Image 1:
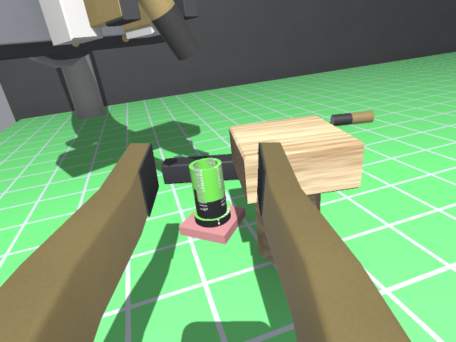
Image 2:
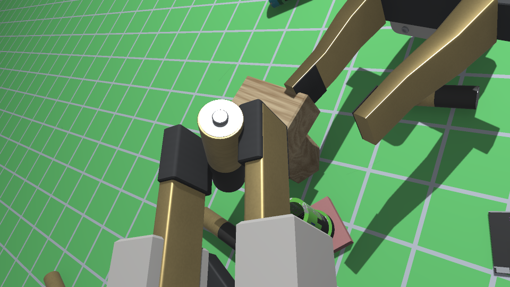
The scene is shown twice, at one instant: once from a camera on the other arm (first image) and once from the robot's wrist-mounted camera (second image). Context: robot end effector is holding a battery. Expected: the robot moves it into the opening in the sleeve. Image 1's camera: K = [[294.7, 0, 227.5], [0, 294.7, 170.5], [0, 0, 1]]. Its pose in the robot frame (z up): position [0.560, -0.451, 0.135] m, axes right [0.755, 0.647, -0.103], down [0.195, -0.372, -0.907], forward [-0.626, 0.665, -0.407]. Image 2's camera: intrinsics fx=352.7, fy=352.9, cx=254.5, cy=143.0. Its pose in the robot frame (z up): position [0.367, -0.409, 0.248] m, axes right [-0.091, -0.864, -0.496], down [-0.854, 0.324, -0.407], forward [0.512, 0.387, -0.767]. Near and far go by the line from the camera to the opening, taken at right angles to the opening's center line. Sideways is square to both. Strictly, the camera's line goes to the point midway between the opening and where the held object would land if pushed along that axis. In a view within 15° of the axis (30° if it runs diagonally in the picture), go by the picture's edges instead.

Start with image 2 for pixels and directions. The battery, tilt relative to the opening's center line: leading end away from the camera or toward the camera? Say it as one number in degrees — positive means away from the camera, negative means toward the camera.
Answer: 26
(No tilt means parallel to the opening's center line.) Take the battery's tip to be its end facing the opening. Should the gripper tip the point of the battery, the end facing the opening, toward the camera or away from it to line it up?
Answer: Toward the camera
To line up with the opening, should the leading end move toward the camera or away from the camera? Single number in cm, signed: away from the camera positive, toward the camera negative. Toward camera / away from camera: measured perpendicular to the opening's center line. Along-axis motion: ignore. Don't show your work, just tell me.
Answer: -0.02
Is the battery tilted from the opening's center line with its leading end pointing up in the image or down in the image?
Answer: down
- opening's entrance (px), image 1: [205, 164]
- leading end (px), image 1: [189, 52]
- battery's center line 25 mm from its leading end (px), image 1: [159, 7]
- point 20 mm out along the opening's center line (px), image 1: [200, 133]
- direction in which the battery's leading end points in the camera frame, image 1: [0.47, 0.61, 0.63]
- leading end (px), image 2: [229, 177]
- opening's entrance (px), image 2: [291, 214]
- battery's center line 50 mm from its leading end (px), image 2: [220, 118]
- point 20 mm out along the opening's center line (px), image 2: [276, 205]
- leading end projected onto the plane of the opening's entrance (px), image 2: [291, 214]
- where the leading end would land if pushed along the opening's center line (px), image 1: [205, 164]
